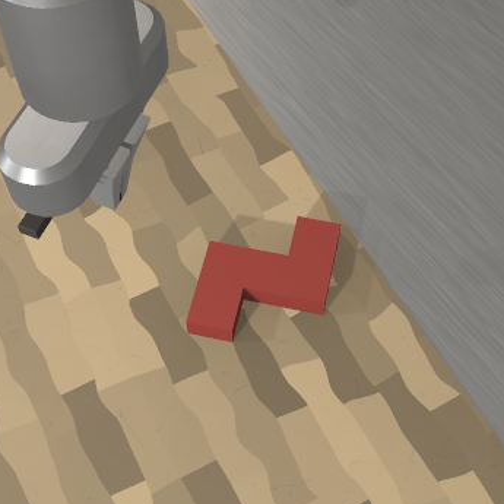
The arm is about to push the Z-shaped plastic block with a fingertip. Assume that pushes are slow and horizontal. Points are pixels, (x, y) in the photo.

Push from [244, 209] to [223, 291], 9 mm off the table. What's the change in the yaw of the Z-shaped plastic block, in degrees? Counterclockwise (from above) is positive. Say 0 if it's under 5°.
37
